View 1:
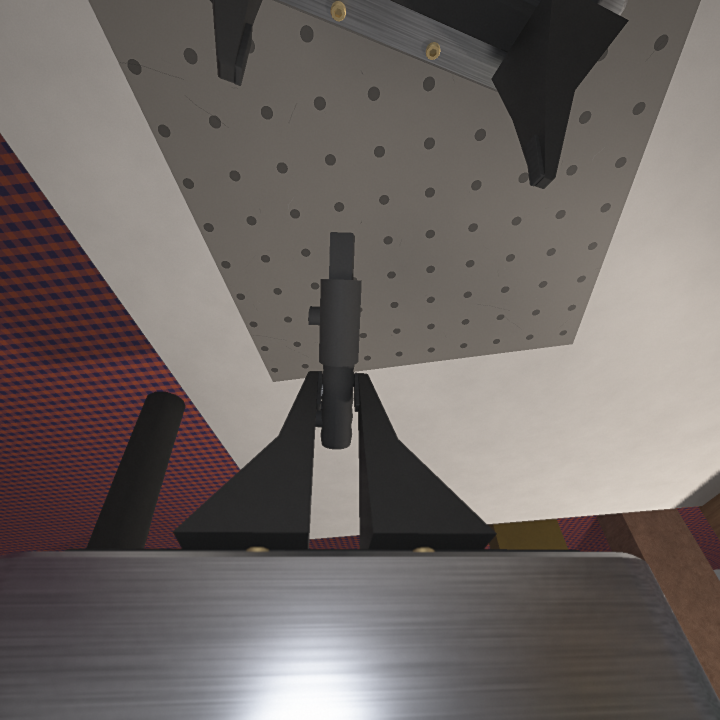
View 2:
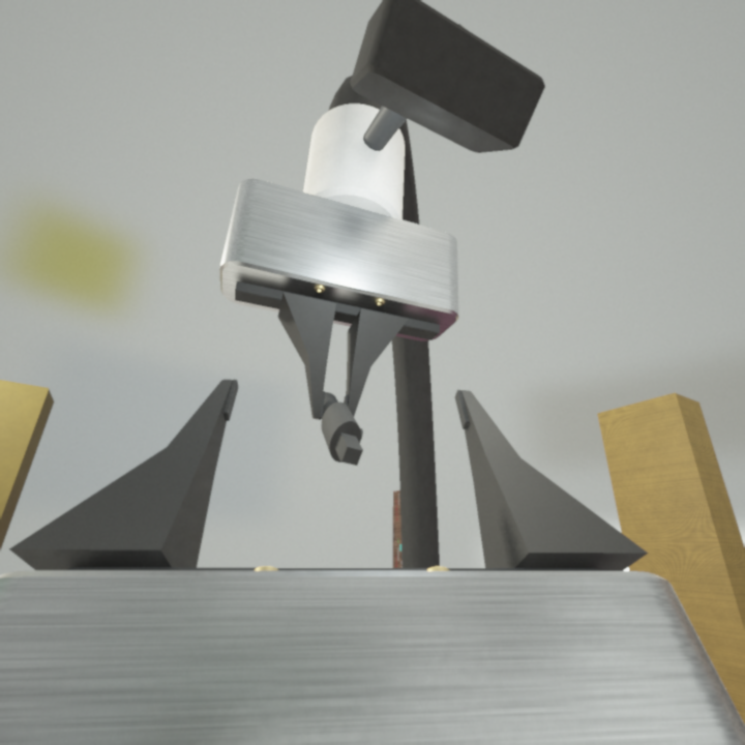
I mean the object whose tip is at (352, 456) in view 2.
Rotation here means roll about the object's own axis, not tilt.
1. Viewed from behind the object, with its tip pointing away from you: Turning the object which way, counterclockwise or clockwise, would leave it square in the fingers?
clockwise
